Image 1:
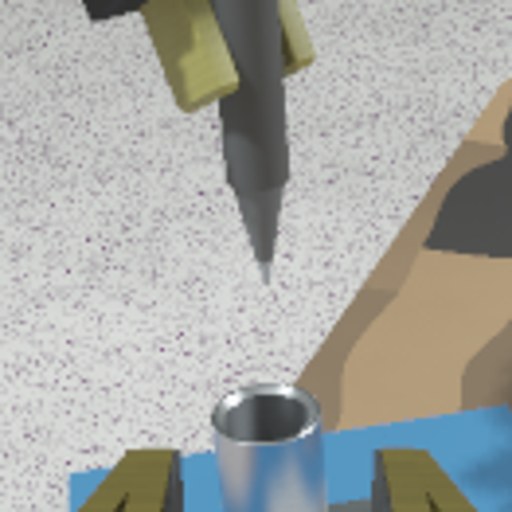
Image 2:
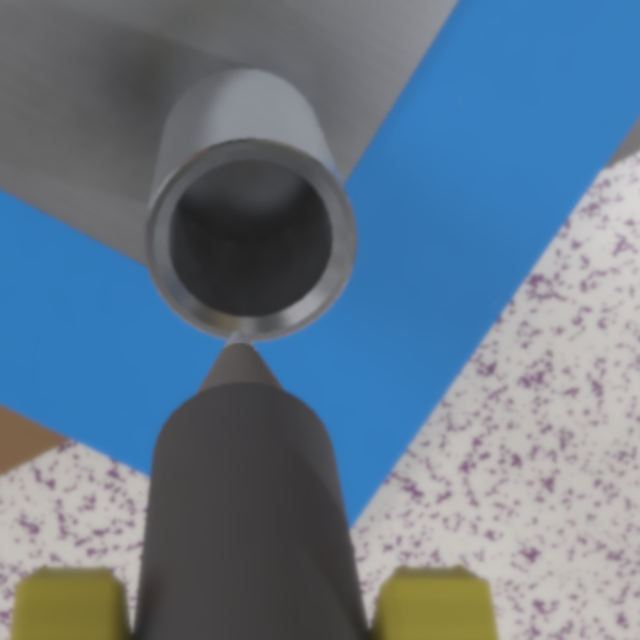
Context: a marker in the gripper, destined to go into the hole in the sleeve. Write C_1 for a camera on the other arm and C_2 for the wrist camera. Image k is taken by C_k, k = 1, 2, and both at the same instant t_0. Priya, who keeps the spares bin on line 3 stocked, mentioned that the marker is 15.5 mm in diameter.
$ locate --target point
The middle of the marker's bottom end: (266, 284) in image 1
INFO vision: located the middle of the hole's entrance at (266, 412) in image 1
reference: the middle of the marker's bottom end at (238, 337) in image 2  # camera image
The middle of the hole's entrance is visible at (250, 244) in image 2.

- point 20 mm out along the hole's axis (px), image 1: (260, 348)
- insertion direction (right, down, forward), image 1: [0.07, 0.84, 0.54]
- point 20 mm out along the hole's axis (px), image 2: (255, 293)
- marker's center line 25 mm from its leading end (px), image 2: (242, 444)
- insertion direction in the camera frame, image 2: [0.00, -0.37, 0.93]
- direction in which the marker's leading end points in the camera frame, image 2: [0.00, -0.37, 0.93]
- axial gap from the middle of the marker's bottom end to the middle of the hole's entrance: 38.8 mm
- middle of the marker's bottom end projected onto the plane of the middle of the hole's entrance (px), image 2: (233, 231)
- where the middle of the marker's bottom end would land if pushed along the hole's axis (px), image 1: (277, 411)

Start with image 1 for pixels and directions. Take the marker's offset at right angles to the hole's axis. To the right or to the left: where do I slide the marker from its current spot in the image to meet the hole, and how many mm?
To the left, 3.0 mm

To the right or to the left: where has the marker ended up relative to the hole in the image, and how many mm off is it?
To the right, 3.0 mm
